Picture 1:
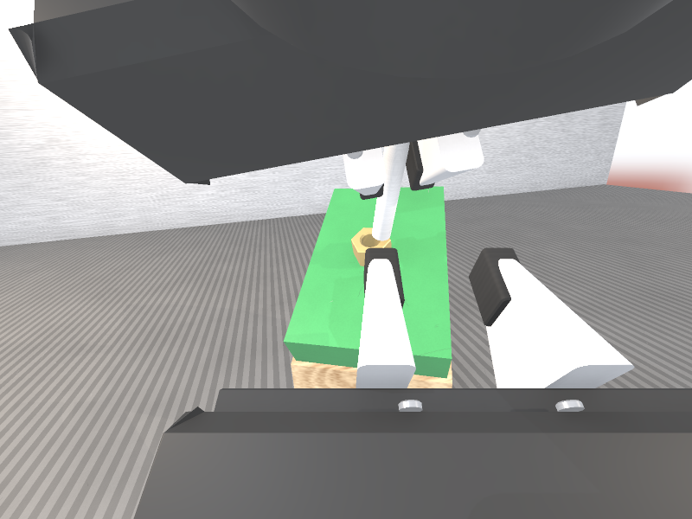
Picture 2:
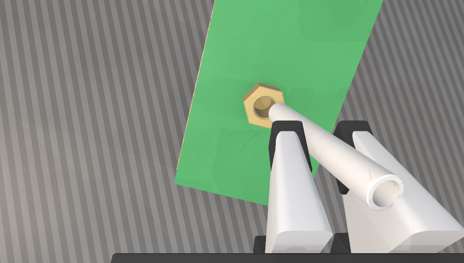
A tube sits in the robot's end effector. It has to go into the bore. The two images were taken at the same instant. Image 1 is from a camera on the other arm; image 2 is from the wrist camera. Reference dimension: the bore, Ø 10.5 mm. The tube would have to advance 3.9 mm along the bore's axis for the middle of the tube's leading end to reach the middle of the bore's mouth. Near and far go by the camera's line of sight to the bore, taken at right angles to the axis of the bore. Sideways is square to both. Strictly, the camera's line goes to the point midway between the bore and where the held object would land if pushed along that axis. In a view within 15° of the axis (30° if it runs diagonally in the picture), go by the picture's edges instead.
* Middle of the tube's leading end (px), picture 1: (381, 234)
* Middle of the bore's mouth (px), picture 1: (370, 239)
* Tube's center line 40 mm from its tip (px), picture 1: (392, 168)
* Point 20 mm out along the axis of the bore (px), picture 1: (366, 211)
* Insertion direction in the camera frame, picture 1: [0.15, 0.66, 0.74]
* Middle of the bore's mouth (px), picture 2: (265, 108)
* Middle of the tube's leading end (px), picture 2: (278, 112)
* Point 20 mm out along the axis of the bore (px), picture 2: (270, 118)
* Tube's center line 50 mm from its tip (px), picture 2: (332, 153)
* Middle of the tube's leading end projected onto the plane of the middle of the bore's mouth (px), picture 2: (277, 111)
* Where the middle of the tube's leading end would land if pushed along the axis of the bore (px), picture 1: (381, 239)

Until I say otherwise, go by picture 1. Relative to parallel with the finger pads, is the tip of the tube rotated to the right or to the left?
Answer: Left

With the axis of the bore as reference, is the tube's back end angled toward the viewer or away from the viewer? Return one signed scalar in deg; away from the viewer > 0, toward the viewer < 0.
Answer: 0

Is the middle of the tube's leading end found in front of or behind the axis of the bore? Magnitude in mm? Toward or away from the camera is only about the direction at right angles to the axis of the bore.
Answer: In front, 1 mm

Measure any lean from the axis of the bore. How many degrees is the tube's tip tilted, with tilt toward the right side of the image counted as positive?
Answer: -11°

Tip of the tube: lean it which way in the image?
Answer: Right

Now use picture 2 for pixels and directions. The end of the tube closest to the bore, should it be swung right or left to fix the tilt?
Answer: It should be swung right.

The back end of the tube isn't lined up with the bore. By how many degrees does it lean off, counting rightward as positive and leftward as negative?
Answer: +9°
